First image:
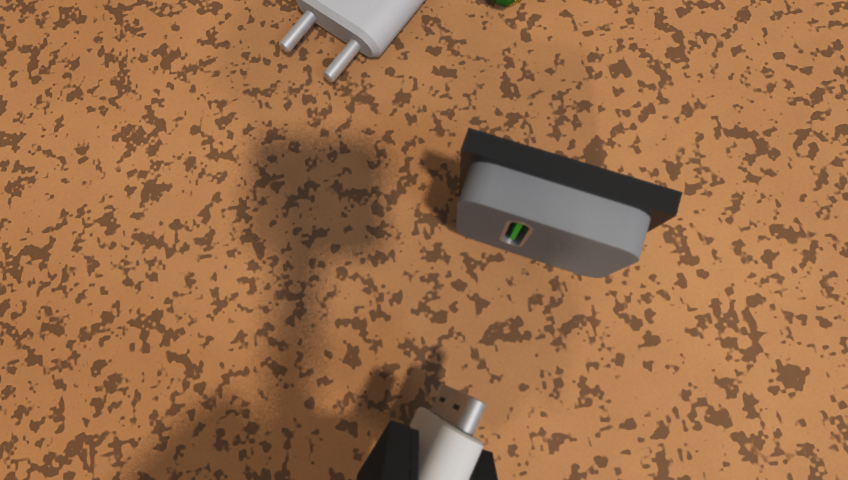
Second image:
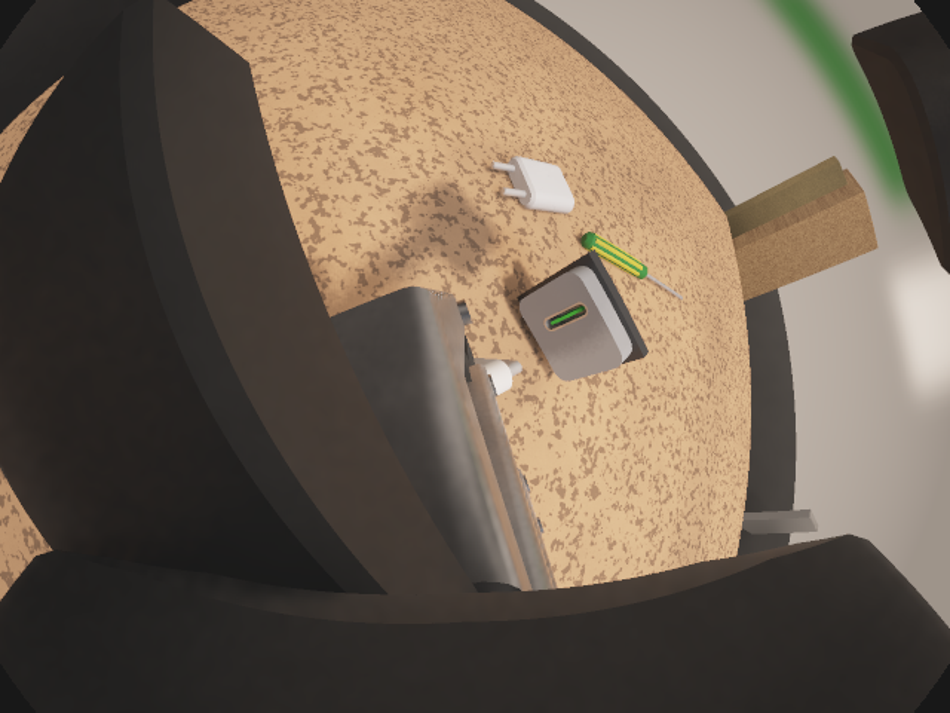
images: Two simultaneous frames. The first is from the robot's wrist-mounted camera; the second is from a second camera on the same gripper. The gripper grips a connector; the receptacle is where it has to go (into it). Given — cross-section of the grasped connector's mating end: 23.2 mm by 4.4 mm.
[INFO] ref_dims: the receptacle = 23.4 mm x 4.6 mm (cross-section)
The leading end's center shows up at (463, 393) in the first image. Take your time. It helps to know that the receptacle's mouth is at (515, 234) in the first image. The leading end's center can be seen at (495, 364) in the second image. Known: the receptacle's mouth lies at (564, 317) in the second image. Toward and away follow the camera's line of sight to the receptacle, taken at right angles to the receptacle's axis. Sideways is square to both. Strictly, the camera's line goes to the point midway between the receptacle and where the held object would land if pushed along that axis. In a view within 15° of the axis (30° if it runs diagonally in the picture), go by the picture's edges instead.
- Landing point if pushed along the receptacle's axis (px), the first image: (514, 235)
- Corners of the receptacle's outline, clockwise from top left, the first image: (511, 220), (530, 226), (518, 246), (501, 240)

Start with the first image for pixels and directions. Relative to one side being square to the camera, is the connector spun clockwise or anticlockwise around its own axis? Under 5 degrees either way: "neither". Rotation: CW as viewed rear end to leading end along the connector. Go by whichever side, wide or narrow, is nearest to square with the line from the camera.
Clockwise
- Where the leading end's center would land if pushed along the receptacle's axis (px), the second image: (562, 318)
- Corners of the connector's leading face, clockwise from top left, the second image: (472, 357), (520, 360), (522, 373), (474, 368)
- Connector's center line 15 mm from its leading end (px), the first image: (435, 453)

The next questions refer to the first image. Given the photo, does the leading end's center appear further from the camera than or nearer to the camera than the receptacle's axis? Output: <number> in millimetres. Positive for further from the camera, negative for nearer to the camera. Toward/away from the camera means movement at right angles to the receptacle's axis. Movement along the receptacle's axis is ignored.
+1.3

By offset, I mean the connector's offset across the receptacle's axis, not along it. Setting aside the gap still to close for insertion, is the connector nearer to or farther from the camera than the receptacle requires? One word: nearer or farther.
farther

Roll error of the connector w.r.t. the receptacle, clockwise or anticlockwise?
Clockwise

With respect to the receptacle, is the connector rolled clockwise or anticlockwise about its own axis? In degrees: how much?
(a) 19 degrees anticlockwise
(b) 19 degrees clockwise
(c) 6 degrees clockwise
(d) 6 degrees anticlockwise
b
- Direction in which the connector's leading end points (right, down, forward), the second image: [0.71, -0.31, 0.63]

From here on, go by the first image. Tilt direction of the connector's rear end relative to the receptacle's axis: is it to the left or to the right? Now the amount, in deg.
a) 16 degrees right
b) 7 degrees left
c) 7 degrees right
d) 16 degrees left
b

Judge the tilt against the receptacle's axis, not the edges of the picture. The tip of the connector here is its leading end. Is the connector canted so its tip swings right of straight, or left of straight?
Right

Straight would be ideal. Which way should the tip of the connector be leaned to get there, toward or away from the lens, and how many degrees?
Toward the lens, 6°

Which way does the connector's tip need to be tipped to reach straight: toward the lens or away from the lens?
Toward the lens, by 6°.
